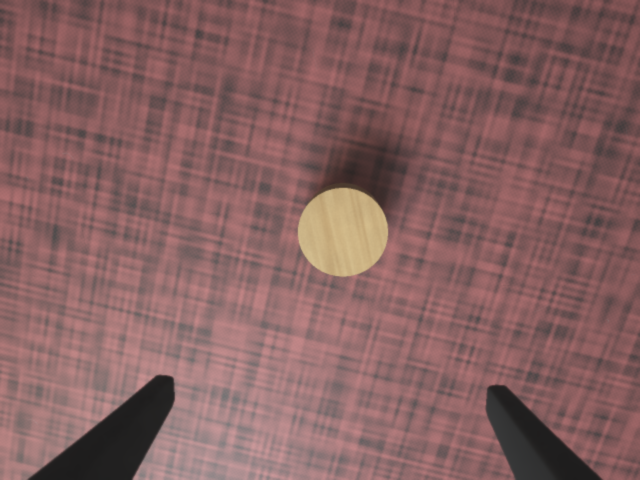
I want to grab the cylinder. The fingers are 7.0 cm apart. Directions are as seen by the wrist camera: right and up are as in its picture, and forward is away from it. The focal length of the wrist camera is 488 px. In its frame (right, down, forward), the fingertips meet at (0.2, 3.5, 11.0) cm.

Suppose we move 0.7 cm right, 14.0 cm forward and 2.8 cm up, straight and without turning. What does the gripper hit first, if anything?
Nothing

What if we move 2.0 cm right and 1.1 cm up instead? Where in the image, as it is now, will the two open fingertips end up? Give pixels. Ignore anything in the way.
(263, 342) and (577, 350)

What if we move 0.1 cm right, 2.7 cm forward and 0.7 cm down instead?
(207, 385) and (456, 392)

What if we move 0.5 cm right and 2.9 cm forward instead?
(222, 358) and (469, 365)

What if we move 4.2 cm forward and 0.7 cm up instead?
(214, 324) and (439, 330)

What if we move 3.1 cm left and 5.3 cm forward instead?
(129, 341) and (338, 346)

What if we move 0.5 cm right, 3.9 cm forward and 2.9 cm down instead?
(229, 444) and (459, 452)
